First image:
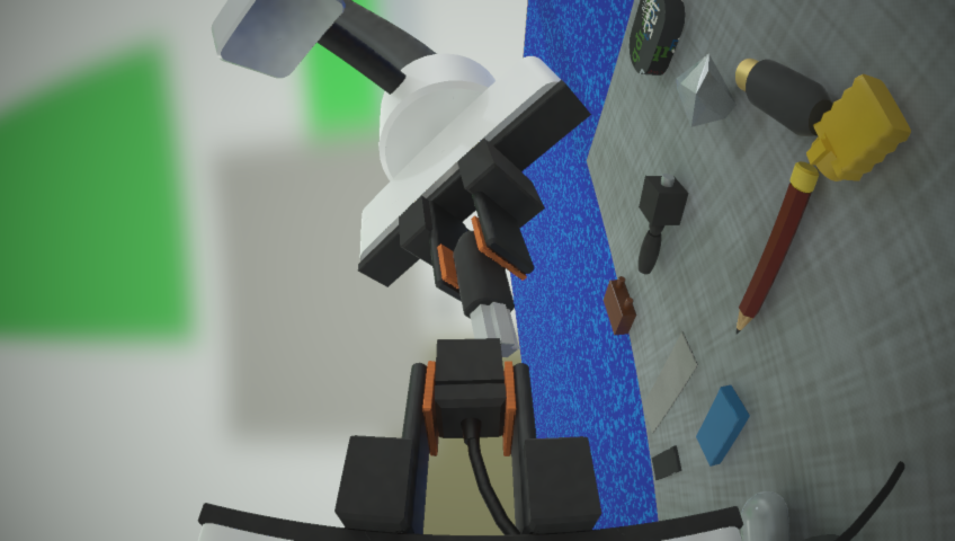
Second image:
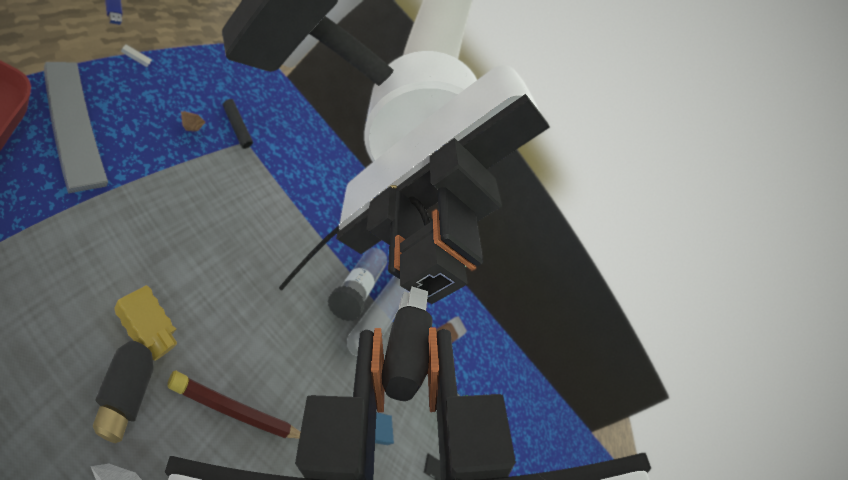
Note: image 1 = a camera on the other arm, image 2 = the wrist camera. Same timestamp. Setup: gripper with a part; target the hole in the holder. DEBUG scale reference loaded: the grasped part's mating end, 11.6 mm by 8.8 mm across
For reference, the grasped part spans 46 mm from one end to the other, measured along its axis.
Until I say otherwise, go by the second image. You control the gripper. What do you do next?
Tilt the part's tail end 6° to the right and 20° further from the camera, pivoting on its tip. Roll it 30° clockwise, as seen from its tail end. Move the part 8 mm to the right and 6 mm nearer to the camera. Then slide it straight in.
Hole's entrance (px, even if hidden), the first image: (468, 359)
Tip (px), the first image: (498, 352)
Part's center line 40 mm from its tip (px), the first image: (476, 252)
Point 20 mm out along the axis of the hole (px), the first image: (467, 317)
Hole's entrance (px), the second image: (434, 285)
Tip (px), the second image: (415, 300)
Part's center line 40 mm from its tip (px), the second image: (403, 375)
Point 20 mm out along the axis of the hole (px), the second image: (437, 330)
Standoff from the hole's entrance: 2 mm
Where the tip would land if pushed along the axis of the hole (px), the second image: (415, 295)
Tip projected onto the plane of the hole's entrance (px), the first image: (499, 357)
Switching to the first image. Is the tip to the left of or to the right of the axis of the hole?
Right
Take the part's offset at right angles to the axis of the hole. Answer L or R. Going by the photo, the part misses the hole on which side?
R
